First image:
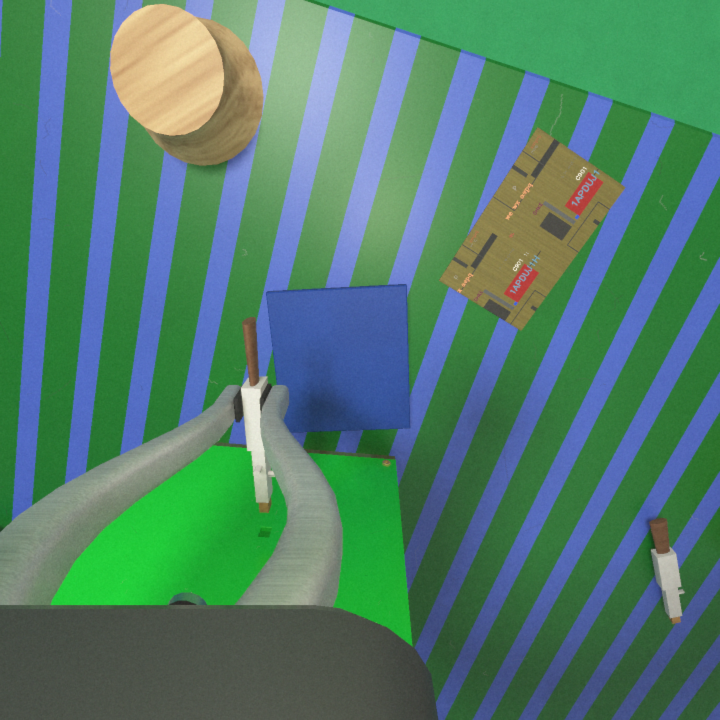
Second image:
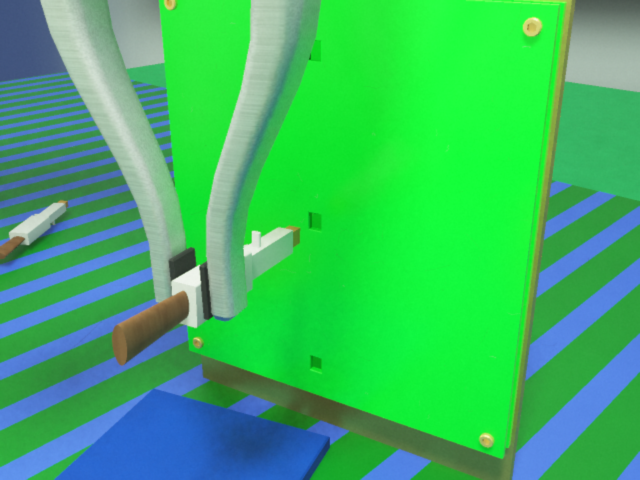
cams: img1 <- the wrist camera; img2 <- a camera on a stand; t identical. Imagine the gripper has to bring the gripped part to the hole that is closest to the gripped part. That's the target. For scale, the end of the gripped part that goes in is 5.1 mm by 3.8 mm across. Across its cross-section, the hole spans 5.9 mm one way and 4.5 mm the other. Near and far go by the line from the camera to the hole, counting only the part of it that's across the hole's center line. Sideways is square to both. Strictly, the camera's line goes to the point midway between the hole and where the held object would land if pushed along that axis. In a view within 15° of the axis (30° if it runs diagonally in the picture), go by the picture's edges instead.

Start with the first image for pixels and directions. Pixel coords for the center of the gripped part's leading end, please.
(265, 508)

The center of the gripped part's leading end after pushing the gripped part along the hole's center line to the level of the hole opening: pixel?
(265, 531)

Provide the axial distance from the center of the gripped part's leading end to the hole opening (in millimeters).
11.6

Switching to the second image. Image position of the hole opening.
(314, 222)

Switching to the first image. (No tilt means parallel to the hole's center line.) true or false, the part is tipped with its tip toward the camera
false

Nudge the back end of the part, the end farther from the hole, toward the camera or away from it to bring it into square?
Away from it

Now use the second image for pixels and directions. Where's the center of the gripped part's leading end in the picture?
(295, 234)

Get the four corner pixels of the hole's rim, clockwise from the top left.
(308, 212), (320, 215), (320, 231), (308, 229)

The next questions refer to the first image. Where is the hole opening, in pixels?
(264, 531)

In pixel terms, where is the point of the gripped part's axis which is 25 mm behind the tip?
(261, 457)

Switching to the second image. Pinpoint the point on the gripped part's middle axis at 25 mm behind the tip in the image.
(252, 260)

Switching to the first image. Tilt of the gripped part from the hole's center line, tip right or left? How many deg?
4° right

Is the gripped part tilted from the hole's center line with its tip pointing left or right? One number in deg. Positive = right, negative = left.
4

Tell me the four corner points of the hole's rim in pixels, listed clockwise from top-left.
(261, 526), (271, 527), (268, 537), (257, 536)

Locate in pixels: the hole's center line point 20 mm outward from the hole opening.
(265, 491)

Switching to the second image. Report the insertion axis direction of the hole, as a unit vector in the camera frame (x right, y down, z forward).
[0.51, -0.35, 0.79]

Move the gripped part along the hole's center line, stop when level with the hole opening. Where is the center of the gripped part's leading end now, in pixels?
(314, 222)

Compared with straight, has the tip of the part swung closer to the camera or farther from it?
farther
